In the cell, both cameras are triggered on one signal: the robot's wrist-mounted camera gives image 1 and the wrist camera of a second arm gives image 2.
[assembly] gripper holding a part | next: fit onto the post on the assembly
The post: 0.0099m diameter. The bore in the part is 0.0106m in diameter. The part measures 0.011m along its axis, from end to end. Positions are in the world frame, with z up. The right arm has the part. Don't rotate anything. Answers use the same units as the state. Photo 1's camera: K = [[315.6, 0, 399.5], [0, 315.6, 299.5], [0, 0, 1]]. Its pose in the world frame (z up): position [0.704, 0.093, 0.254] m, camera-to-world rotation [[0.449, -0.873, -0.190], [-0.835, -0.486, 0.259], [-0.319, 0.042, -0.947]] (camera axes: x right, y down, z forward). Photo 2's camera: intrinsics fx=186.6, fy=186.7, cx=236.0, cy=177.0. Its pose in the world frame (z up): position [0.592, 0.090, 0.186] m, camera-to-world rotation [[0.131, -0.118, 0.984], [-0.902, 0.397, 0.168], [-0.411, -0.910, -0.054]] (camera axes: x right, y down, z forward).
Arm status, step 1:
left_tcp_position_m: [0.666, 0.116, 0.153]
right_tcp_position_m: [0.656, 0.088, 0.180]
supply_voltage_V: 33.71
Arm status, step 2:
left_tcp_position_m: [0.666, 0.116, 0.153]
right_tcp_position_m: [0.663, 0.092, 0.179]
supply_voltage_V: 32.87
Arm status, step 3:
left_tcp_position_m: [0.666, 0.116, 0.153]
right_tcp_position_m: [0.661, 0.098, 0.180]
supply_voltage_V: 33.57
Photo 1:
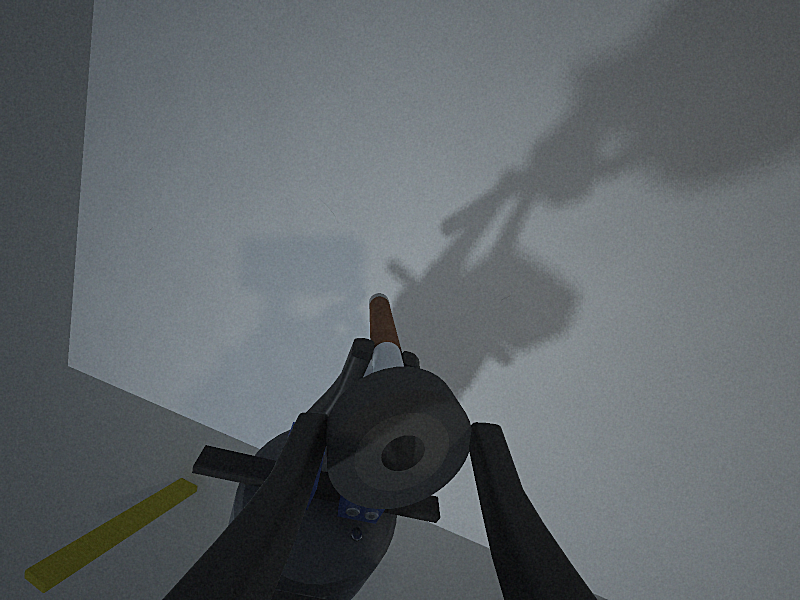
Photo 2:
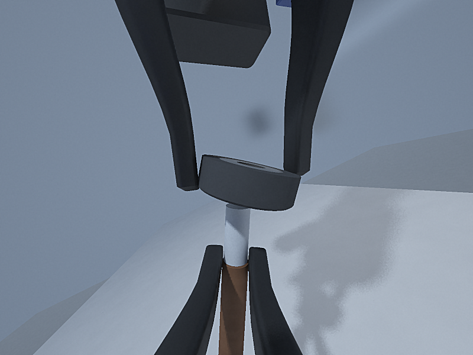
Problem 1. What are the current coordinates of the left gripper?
[0.666, 0.116, 0.153]
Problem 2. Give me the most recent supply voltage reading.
33.57 V
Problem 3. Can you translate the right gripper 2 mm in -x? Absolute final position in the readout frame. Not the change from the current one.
[0.659, 0.098, 0.180]
